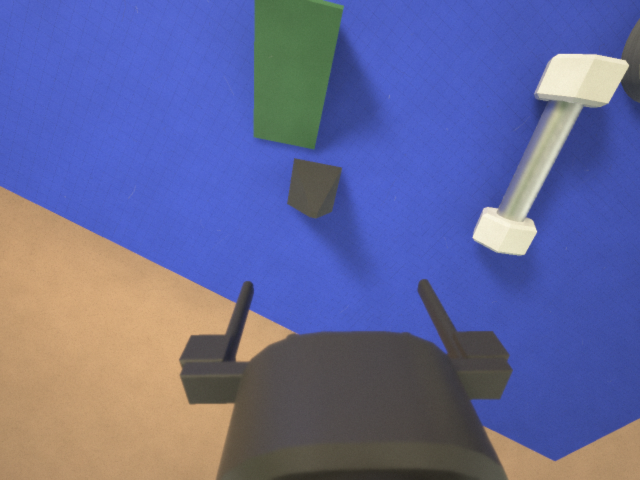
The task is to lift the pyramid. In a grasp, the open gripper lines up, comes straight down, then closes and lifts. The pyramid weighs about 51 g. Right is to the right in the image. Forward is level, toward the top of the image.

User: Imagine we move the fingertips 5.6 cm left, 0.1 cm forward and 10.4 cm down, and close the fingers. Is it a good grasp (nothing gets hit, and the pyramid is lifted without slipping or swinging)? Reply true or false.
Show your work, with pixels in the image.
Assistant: Open fingertips: [207, 209] and [310, 208]
Their height above the table: 5.6 cm
Way in: a finger hits the pyramid at [316, 218].
Answer: false
